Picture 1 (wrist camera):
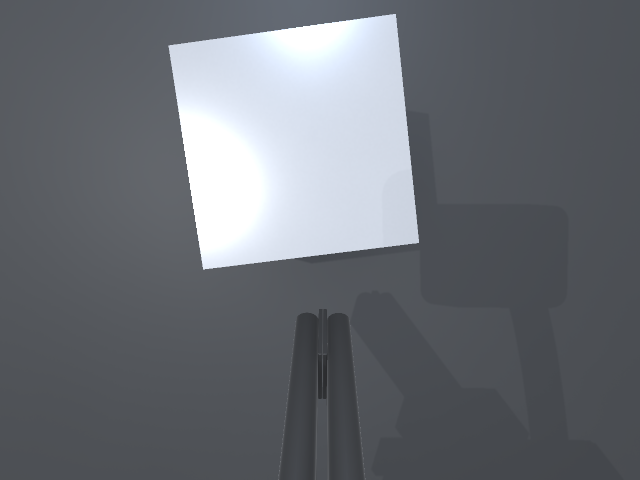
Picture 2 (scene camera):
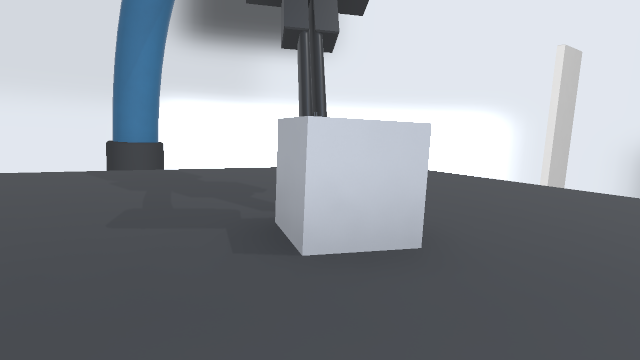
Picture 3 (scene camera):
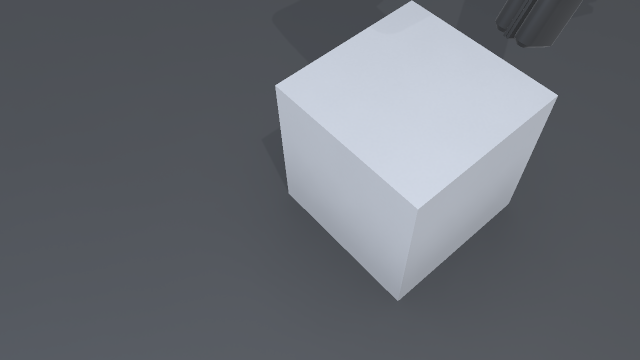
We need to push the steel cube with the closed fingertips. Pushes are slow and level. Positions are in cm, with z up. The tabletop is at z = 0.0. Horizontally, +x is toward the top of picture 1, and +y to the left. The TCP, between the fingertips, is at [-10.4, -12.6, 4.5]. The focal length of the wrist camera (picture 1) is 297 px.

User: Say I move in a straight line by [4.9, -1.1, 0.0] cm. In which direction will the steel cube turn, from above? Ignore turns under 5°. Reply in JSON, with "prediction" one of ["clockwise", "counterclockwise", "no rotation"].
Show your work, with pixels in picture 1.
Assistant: The push goes from [322, 331] to [359, 172].
In picture 1, it goes mostly up.
The center of mass is at [303, 165]. Projected to the push's height, it's at [299, 156].
The push's line passes right of the center of mass.
Pushing up, right of the center of mass, turns it counterclockwise.
Answer: {"prediction": "counterclockwise"}

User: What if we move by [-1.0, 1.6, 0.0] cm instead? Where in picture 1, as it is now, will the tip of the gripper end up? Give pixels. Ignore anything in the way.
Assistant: [271, 363]

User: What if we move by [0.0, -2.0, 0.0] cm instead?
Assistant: [387, 331]

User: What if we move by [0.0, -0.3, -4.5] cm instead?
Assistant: [329, 294]

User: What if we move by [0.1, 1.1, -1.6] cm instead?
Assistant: [292, 312]

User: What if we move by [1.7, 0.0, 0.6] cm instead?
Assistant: [322, 280]

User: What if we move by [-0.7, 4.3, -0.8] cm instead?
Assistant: [195, 341]

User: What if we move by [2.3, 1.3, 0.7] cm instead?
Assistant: [277, 260]
